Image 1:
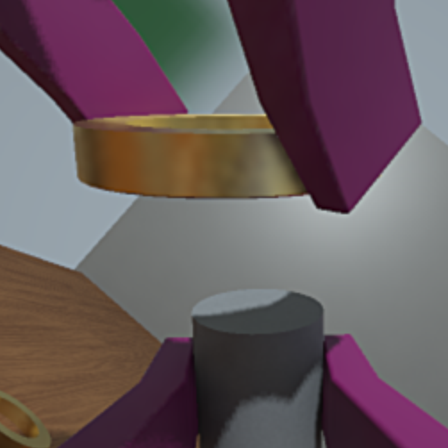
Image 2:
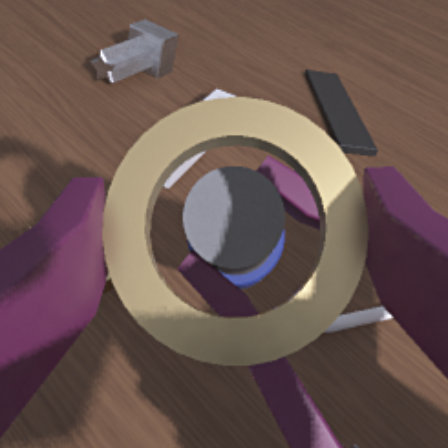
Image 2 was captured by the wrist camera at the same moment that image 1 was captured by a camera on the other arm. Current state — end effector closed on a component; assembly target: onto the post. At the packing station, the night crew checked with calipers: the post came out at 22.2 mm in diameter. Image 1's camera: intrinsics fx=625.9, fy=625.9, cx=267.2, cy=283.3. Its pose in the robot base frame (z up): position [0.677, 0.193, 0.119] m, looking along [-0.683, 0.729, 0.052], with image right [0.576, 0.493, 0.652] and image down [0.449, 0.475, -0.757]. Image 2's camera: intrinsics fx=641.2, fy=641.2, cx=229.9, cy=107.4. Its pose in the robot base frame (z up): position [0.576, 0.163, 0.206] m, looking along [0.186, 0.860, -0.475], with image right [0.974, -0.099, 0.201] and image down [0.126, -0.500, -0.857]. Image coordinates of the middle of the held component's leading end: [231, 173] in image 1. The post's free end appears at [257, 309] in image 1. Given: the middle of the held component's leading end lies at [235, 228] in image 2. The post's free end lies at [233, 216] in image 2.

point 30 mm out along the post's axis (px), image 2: [231, 195]
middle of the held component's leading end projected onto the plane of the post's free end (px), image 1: [235, 317]
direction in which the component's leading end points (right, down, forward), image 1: [0.00, 0.95, 0.31]
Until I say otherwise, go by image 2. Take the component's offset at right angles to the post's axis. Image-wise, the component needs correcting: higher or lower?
Higher
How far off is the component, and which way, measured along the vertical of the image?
5.0 mm toward the bottom
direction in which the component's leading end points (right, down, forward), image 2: [0.00, 0.29, 0.96]
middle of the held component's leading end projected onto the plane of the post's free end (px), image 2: [236, 239]
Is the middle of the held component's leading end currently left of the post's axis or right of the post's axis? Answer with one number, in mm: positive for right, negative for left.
0.5
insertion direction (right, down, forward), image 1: [0.02, 0.95, 0.30]
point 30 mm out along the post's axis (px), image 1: [253, 125]
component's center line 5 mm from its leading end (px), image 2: [235, 225]
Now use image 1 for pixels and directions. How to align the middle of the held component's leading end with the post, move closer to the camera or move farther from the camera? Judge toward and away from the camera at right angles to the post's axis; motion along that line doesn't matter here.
farther
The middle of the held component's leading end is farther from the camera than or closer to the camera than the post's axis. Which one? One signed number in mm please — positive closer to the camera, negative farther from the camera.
3.4
